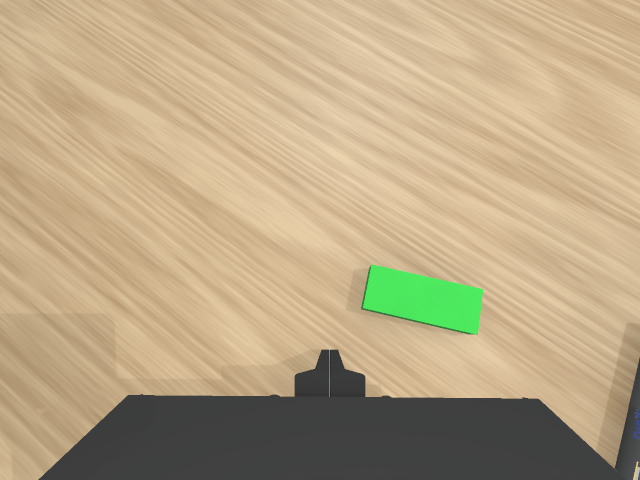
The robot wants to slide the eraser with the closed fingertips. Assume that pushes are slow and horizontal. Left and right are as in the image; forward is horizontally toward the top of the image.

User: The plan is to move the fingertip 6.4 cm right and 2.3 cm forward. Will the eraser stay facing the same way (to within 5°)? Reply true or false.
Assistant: false

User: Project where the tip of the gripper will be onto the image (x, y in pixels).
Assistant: (461, 312)

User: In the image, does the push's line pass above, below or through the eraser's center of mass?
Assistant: Below it

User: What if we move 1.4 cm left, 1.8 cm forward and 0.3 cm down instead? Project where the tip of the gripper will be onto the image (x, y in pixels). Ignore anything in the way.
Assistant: (301, 323)
